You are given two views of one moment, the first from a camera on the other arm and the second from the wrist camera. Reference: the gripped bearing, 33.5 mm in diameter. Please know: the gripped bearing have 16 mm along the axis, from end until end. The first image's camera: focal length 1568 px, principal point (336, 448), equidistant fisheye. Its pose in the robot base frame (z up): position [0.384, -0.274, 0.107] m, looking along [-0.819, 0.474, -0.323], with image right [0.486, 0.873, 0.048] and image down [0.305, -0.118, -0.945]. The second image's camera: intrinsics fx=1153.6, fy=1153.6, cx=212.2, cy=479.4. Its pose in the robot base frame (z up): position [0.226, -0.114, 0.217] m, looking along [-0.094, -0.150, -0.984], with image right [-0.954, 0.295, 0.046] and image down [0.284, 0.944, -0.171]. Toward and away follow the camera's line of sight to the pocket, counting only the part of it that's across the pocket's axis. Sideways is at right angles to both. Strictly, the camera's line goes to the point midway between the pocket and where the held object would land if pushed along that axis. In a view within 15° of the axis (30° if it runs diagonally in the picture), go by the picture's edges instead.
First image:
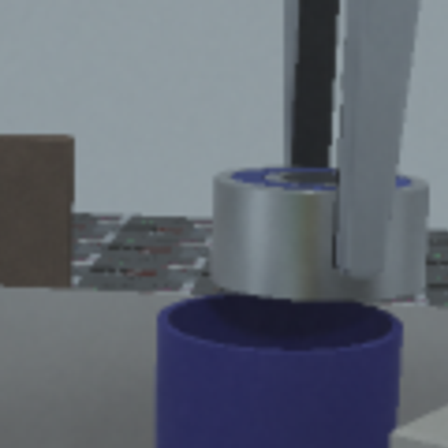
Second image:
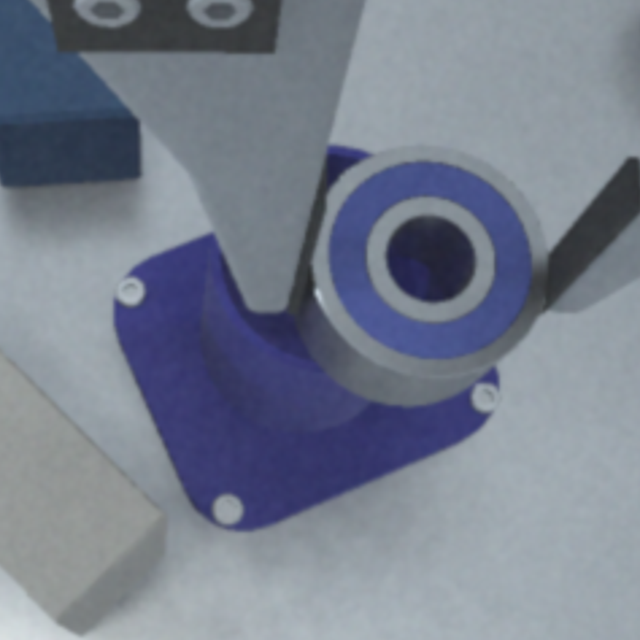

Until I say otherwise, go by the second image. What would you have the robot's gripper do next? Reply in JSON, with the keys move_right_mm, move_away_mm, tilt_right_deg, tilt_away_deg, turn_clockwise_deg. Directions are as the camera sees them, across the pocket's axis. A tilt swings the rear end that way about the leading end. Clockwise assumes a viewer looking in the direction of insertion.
{"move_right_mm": -12.5, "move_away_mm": 2.2, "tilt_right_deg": -2, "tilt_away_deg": -1, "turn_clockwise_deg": 0}
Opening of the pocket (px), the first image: (280, 320)
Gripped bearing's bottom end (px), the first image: (317, 280)
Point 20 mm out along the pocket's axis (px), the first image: (285, 188)
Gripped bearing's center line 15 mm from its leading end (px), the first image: (321, 185)
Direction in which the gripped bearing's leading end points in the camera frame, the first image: [-0.04, 0.96, 0.28]
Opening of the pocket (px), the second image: (330, 256)
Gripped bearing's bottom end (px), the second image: (401, 297)
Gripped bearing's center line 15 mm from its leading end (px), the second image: (428, 261)
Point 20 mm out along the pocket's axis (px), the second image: (351, 204)
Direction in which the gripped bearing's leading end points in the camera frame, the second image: [-0.09, 0.17, 0.98]
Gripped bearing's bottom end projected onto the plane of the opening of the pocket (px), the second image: (396, 305)
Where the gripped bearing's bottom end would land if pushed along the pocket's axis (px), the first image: (316, 303)
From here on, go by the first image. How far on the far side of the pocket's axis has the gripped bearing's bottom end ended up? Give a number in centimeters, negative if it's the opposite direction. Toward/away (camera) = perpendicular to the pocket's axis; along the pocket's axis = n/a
1.14
